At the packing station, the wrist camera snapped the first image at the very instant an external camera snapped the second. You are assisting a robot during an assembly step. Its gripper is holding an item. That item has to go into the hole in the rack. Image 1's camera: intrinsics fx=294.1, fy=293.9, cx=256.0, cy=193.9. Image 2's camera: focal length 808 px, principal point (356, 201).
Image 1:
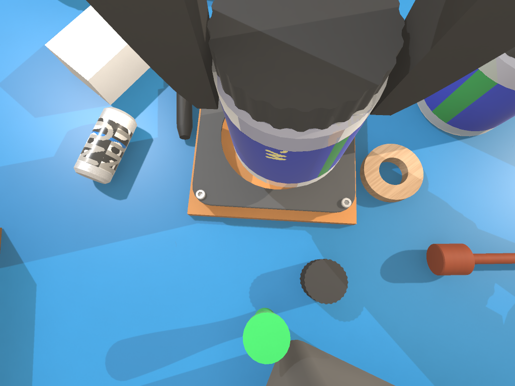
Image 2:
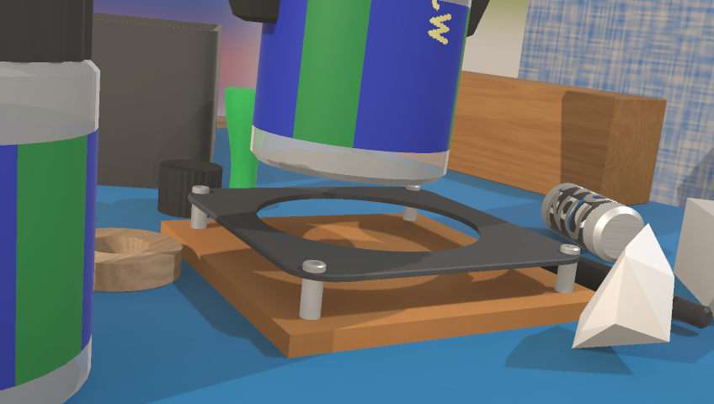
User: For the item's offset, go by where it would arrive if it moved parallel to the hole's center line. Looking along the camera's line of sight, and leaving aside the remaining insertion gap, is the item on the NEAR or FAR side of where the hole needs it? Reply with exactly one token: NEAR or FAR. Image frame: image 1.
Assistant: NEAR

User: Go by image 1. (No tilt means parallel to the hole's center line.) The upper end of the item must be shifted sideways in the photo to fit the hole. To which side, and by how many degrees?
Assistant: Right, 2°

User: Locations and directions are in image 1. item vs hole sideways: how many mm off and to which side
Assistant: 5.7 mm, right
